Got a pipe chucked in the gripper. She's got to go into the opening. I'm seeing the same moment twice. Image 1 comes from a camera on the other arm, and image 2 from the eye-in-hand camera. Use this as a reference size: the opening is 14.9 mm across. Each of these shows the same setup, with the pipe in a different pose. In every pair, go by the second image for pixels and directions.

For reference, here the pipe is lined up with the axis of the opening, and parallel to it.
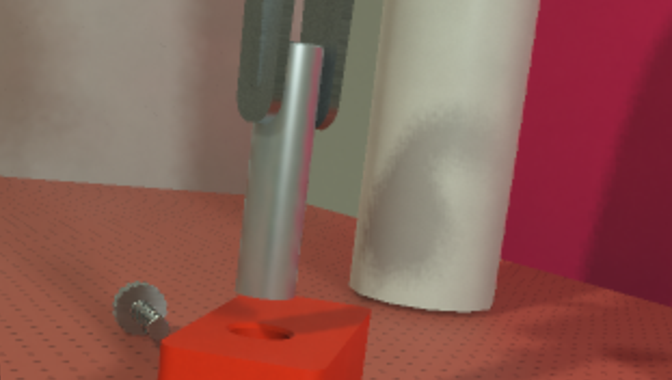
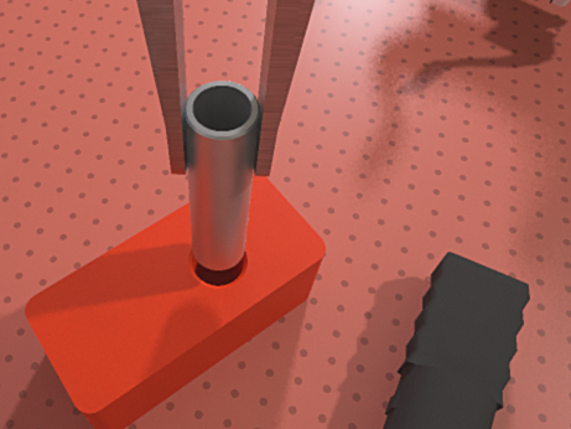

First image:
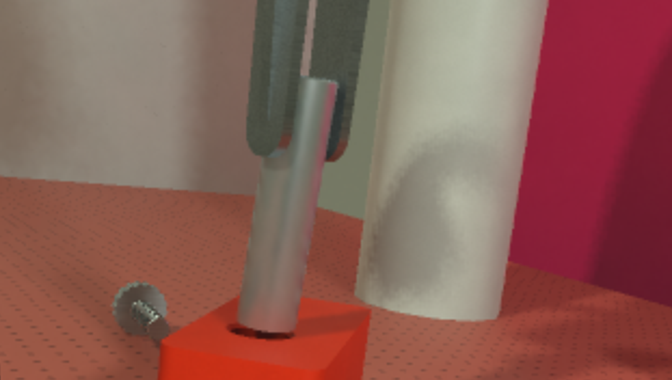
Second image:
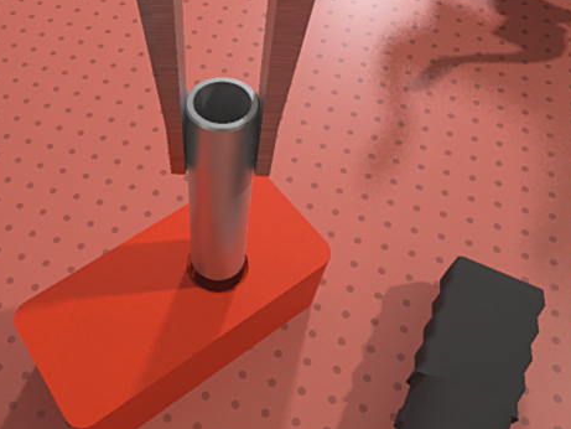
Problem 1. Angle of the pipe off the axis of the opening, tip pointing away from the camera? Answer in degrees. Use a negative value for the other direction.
-4
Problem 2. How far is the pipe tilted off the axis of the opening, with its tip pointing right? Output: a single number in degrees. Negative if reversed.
0
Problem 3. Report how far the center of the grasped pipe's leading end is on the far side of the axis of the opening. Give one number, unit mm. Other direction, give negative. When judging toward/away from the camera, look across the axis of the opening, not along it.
1.7
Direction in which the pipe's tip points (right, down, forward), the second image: [0.01, 0.59, 0.81]

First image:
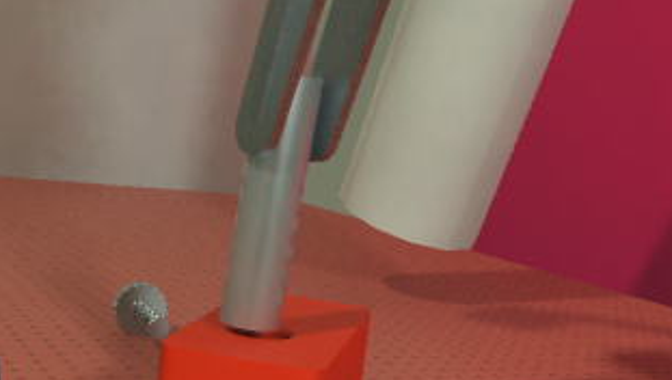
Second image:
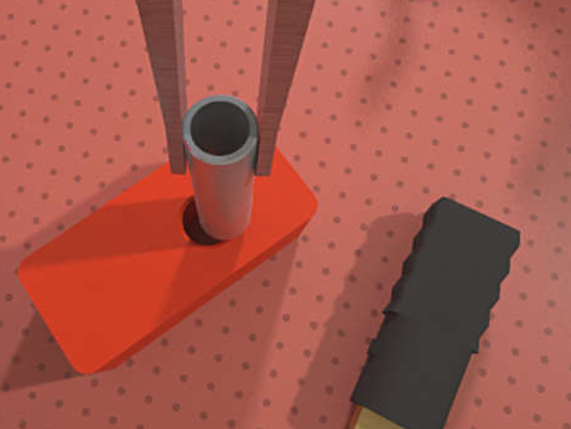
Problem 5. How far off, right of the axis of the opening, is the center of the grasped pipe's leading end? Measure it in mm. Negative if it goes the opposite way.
4.7
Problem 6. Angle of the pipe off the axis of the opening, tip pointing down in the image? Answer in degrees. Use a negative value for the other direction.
3
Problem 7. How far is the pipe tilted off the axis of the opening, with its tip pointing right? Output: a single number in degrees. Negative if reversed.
2
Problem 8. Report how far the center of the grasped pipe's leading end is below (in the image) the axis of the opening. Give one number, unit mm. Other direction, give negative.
-0.7
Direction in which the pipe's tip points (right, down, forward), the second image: [0.06, 0.32, 0.95]
